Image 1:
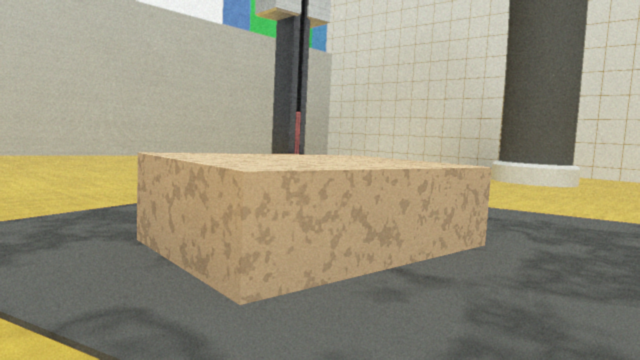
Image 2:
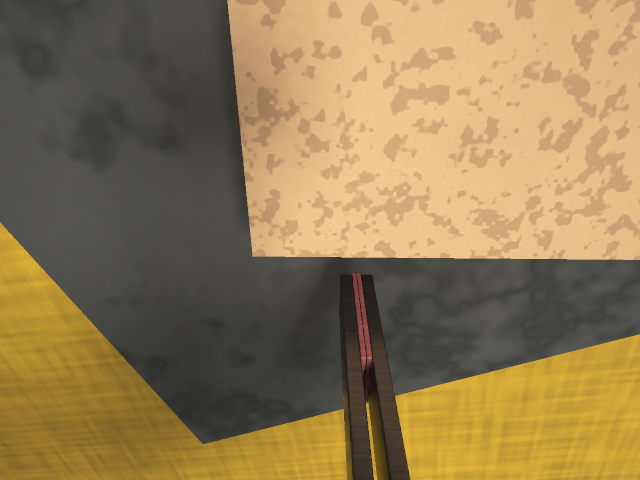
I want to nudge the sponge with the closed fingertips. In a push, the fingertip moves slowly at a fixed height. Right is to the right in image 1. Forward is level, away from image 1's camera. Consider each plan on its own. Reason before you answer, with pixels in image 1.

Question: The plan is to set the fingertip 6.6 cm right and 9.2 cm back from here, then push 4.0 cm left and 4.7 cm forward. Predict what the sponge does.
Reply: Center of mass: (322, 201)
Path: (493, 227) to (343, 197)
Looking along the push, its line passes 1.6 cm right of the center of mass.
Pushing on the right turns it counterclockwise.
Answer: It slides, and turns counterclockwise by about 25° (seen from above).

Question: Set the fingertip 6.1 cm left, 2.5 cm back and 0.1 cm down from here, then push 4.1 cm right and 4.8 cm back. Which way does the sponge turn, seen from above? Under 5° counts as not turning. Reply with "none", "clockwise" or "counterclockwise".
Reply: Center of mass: (322, 201)
Path: (141, 182) to (207, 204)
Looking along the push, its line passes 3.7 cm right of the center of mass.
Pushing on the right turns it counterclockwise.
Answer: counterclockwise
